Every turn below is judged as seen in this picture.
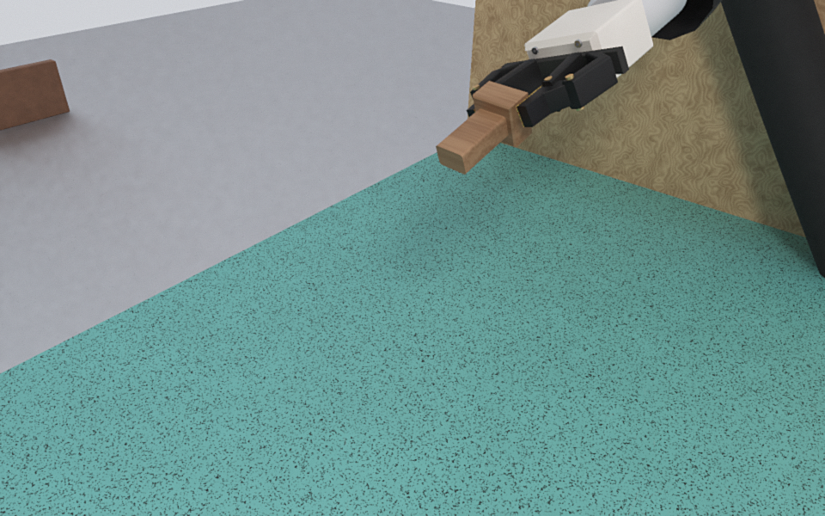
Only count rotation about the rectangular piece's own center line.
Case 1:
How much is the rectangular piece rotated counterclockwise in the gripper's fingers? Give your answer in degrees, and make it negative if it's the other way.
-20

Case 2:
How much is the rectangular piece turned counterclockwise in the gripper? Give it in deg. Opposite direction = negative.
-20
